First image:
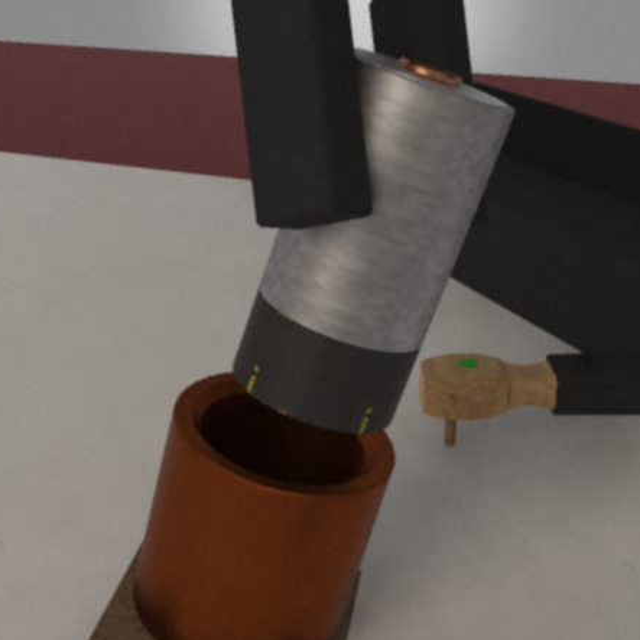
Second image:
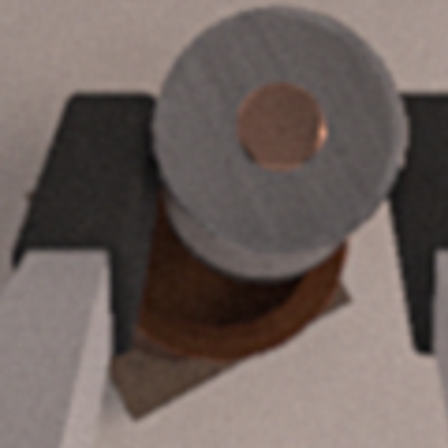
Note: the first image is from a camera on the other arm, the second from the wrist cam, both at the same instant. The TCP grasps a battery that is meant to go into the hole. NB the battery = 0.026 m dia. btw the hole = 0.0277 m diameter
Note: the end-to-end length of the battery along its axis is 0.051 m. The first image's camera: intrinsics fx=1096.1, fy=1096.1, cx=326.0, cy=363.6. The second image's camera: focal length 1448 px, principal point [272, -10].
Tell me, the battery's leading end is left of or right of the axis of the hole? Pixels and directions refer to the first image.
right

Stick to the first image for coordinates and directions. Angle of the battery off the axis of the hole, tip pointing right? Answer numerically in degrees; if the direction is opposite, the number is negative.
-4

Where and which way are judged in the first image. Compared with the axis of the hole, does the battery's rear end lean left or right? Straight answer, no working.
right

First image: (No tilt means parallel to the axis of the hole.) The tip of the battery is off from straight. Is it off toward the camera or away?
toward

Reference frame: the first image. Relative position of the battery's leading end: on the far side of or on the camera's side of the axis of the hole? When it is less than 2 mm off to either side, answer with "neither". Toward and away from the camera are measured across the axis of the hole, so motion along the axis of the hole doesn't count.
camera's side

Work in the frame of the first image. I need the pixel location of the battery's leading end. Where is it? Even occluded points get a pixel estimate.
[312, 392]

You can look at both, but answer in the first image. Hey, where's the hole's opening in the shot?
[286, 428]

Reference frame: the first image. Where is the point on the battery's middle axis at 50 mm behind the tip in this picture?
[428, 76]

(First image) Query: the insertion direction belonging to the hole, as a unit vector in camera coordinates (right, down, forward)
[-0.25, 0.86, 0.44]

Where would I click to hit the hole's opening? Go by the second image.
[223, 227]

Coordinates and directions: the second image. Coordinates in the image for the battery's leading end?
[259, 186]

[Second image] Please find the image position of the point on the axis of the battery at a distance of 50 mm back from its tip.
[280, 127]

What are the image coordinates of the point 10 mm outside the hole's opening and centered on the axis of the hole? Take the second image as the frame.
[234, 220]

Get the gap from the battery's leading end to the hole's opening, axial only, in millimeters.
10.5 mm

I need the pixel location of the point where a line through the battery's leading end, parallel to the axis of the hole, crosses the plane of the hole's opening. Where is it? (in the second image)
[246, 194]

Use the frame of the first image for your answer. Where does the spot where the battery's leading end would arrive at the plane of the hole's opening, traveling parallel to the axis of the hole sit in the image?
[296, 448]

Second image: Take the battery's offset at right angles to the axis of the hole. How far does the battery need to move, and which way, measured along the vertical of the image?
4.7 mm toward the bottom

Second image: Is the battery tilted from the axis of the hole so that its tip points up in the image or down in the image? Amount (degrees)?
0 degrees
